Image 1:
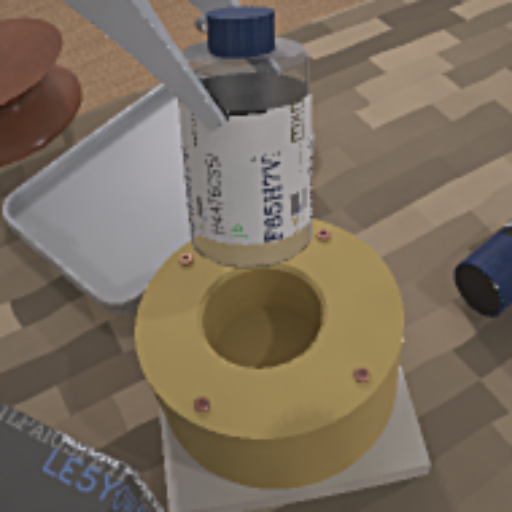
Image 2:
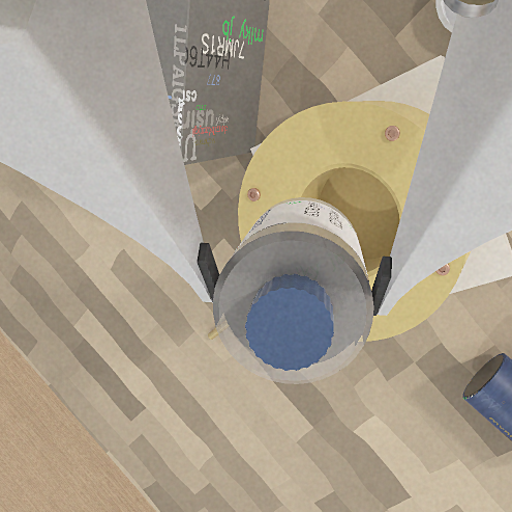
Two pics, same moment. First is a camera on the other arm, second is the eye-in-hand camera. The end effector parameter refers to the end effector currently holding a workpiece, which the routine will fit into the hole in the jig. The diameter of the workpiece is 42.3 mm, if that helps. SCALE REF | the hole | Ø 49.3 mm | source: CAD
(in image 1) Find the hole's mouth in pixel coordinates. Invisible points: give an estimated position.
(261, 313)
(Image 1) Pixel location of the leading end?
(251, 239)
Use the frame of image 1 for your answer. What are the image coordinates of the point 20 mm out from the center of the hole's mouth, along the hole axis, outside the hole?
(256, 283)
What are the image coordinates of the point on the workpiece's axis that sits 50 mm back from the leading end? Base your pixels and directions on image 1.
(244, 103)
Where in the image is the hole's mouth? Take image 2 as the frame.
(345, 223)
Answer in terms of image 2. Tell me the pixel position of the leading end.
(303, 253)
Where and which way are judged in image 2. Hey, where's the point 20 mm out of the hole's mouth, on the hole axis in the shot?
(330, 233)
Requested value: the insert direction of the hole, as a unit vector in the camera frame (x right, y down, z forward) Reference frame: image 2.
[0.36, -0.31, 0.88]
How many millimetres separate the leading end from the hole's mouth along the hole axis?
47.1 mm
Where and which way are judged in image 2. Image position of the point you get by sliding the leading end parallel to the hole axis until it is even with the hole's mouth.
(343, 227)
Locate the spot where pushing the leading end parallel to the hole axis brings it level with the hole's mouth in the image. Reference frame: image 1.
(264, 315)
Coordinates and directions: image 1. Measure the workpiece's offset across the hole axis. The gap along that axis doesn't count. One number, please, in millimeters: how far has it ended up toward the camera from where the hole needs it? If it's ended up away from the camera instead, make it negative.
+1.3 mm
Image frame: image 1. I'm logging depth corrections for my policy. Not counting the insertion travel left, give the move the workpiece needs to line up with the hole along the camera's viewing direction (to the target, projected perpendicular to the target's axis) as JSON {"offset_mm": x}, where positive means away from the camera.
{"offset_mm": 1.3}
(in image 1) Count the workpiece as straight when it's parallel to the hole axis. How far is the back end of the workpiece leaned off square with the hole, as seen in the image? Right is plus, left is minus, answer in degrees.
6°
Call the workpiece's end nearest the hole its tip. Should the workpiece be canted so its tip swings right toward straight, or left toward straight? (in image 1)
Right
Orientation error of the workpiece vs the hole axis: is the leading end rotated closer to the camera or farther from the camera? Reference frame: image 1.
Closer
